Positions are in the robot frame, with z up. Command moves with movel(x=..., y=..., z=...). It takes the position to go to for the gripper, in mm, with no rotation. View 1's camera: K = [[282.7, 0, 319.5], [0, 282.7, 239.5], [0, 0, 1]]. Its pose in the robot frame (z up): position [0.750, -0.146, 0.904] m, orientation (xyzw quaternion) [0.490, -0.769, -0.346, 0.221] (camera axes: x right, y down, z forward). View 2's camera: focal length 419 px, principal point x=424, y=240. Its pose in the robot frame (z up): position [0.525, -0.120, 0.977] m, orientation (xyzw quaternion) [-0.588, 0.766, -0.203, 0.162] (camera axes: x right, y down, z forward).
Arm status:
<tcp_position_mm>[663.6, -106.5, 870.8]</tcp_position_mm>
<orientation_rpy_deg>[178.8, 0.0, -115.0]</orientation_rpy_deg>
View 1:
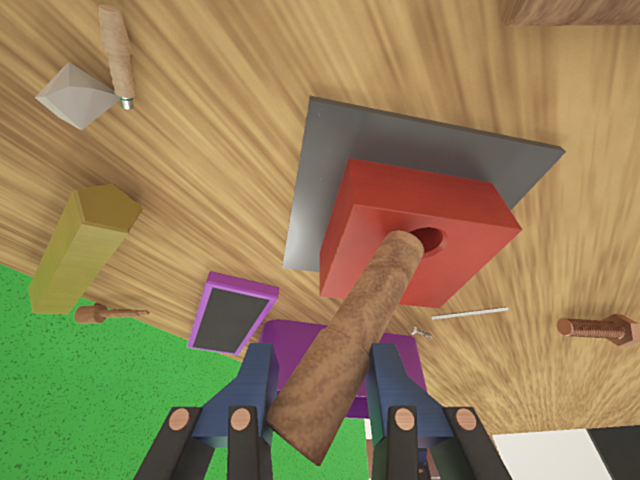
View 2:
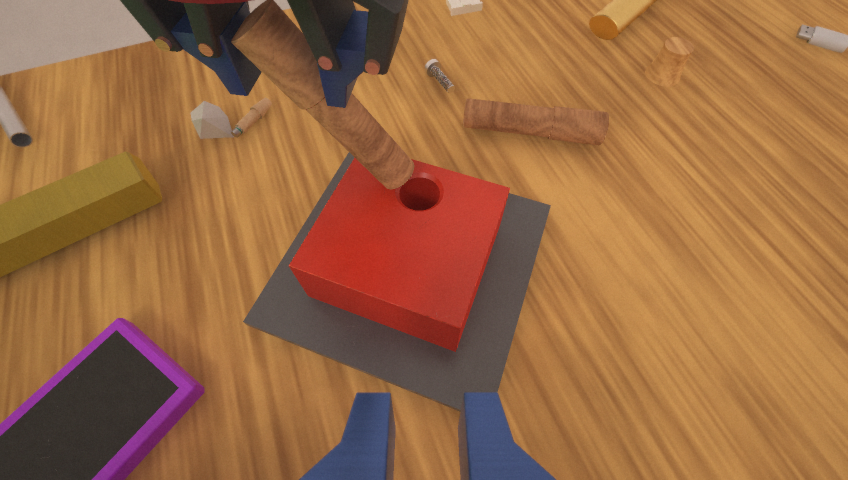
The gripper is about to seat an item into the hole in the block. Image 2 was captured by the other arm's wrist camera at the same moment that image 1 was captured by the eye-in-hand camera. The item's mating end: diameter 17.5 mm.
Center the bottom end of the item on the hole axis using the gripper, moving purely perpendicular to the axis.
movel(x=655.2, y=-113.8, z=870.8)
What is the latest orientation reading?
[178.8, 0.0, -115.0]
